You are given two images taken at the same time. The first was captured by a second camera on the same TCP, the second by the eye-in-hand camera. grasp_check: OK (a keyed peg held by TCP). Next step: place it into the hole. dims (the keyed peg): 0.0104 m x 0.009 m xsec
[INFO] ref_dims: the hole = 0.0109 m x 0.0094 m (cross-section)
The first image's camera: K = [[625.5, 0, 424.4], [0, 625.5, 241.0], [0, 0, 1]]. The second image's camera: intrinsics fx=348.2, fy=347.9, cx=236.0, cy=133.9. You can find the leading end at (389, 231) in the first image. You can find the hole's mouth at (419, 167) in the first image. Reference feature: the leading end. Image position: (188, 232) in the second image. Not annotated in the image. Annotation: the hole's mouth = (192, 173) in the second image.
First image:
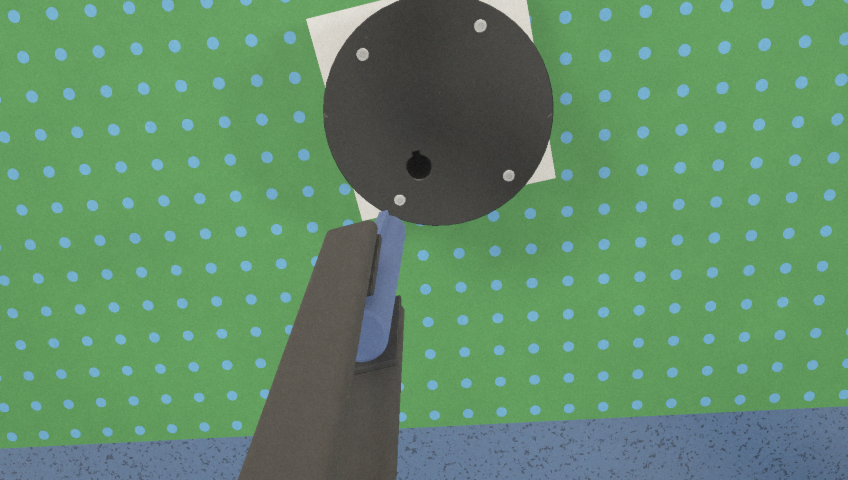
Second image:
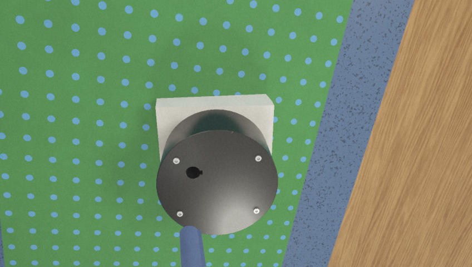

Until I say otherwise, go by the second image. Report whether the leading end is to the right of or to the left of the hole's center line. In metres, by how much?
right, 0.0001 m
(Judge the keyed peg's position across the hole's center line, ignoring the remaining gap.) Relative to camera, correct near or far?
Far
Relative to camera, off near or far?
Near
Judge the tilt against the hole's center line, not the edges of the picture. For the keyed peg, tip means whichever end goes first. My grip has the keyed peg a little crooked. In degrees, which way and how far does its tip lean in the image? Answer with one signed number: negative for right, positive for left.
6°
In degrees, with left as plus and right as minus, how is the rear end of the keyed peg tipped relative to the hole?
-6°
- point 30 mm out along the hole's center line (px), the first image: (418, 188)
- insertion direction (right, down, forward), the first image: [0.00, -0.34, 0.94]
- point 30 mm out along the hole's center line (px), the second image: (191, 197)
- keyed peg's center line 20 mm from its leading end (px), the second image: (191, 262)
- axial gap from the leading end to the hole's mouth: 0.0721 m
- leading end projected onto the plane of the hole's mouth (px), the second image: (193, 163)
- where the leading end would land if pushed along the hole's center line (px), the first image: (399, 169)
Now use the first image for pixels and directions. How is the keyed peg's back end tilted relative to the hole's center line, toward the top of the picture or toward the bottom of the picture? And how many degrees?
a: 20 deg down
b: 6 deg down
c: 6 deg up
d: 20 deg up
c
